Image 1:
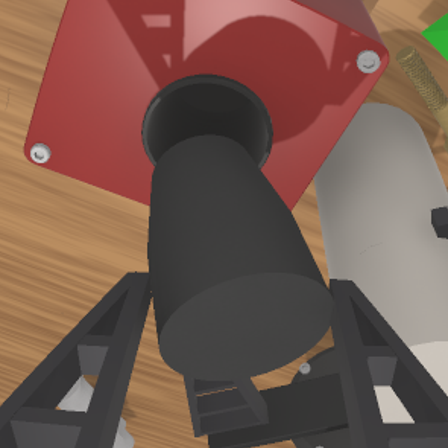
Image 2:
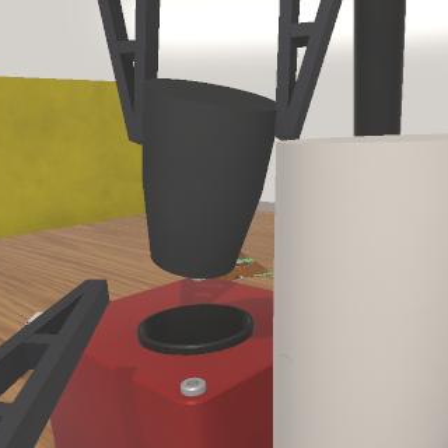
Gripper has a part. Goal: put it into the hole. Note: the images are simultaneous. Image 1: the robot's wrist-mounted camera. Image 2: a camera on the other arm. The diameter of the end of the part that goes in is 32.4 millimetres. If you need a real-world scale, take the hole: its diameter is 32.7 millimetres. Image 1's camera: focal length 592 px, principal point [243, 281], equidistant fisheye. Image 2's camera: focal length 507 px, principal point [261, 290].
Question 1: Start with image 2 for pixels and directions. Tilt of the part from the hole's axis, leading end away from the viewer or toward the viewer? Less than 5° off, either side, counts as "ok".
away

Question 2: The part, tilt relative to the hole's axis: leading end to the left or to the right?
left

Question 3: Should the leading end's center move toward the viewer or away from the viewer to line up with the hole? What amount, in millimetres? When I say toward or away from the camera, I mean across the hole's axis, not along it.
toward, 0.6 mm
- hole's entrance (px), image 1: [206, 138]
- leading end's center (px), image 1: [202, 176]
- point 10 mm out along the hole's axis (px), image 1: [203, 157]
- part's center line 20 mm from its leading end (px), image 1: [219, 235]
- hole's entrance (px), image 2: [196, 322]
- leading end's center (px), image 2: [193, 258]
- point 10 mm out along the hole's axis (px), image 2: [193, 291]
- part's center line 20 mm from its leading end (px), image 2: [201, 193]
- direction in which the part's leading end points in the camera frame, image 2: [-0.18, 0.86, 0.47]
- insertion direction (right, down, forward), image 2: [0.04, 0.95, 0.31]
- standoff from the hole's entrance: 19.8 mm
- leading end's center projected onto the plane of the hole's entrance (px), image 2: [198, 321]
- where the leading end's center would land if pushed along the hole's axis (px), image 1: [208, 135]
